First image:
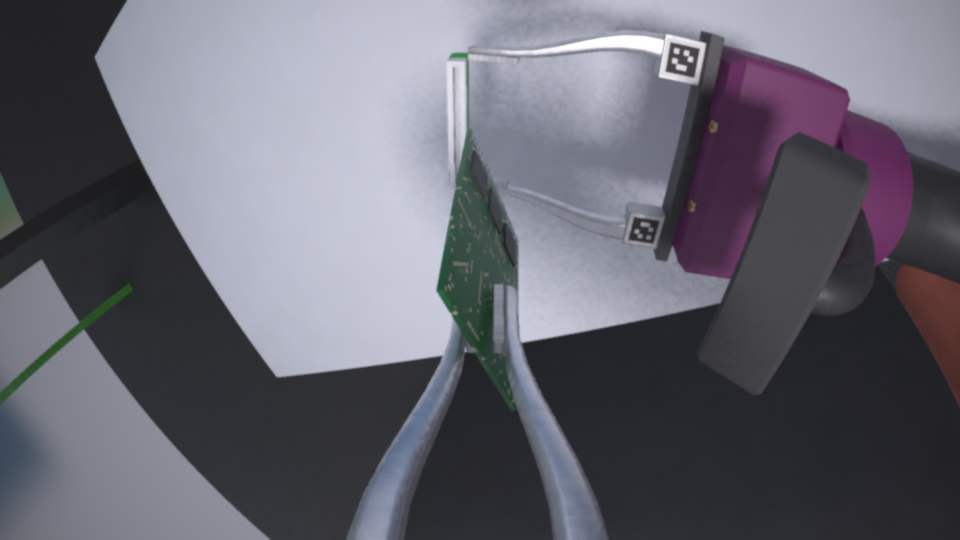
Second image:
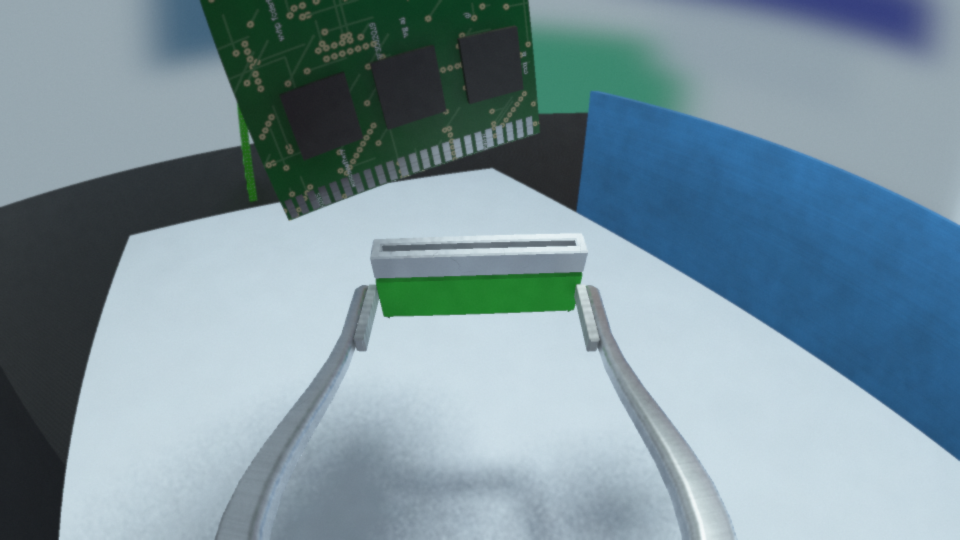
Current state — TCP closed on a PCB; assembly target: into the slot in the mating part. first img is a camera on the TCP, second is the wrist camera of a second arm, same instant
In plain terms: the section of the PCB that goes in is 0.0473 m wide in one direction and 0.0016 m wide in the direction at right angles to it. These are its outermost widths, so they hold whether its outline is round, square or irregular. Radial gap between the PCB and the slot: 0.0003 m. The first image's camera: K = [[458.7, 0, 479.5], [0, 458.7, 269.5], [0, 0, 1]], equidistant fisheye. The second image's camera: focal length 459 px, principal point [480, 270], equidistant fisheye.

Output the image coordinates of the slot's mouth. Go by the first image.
[456, 127]

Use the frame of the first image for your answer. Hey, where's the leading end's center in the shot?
[494, 188]

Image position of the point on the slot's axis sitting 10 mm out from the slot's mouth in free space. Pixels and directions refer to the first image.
[454, 135]

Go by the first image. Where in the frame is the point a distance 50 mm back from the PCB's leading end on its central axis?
[487, 297]

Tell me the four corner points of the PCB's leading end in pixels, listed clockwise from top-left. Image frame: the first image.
[467, 130], [472, 129], [518, 239], [513, 240]

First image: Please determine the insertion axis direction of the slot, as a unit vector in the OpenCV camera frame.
[0.03, -0.58, 0.82]

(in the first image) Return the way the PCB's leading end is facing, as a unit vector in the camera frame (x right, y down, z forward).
[0.06, -0.68, 0.73]

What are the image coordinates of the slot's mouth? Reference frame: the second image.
[479, 244]

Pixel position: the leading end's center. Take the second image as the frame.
[417, 170]

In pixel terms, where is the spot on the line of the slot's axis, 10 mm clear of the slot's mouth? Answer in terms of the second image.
[479, 211]

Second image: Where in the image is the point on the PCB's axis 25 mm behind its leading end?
[384, 32]

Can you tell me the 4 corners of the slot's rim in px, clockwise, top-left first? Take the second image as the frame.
[381, 244], [575, 239], [576, 244], [380, 250]

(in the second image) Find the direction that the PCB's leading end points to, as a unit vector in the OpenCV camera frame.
[0.13, 0.71, 0.69]

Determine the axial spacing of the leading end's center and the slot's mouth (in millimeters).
31.3 mm

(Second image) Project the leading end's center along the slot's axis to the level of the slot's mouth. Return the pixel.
[429, 292]

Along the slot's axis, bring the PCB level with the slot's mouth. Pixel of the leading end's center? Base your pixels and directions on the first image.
[494, 155]

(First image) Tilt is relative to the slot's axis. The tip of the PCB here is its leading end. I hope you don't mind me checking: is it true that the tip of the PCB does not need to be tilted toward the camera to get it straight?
Yes

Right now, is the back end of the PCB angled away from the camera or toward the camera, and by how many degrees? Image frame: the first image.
Away from the camera, 8.0 degrees

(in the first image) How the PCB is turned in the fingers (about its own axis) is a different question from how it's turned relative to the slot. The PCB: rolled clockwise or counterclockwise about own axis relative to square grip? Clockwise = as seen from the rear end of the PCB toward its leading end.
counterclockwise

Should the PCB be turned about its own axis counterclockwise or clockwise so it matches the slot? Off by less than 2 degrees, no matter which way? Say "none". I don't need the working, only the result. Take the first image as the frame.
clockwise

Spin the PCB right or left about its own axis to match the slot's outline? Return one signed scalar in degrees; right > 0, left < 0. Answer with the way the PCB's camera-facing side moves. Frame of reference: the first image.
20.5

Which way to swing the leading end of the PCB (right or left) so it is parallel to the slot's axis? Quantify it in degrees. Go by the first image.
left, 1.0 degrees

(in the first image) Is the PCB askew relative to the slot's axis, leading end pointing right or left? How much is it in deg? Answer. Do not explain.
right, 1.0 degrees

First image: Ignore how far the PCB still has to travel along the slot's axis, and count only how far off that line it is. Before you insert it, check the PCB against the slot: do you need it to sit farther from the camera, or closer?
Closer

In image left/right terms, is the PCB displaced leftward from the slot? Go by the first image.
No

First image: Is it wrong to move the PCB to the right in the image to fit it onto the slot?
Yes
